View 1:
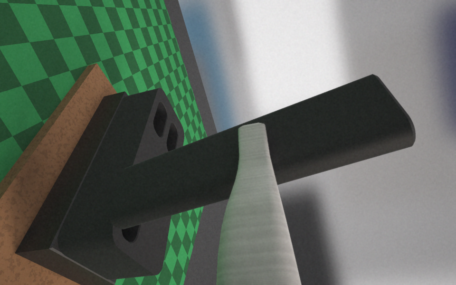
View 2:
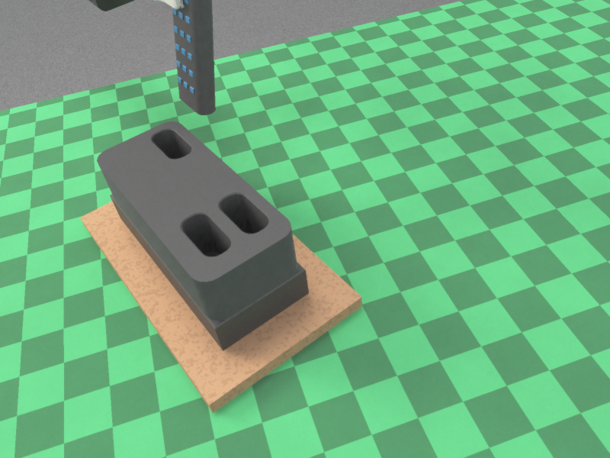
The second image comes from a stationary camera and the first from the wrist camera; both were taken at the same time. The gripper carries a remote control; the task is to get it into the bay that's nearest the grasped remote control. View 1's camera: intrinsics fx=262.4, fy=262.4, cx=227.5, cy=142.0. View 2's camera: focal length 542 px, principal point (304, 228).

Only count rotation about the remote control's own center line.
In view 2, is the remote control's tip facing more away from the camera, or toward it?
away
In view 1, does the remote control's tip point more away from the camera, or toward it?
away
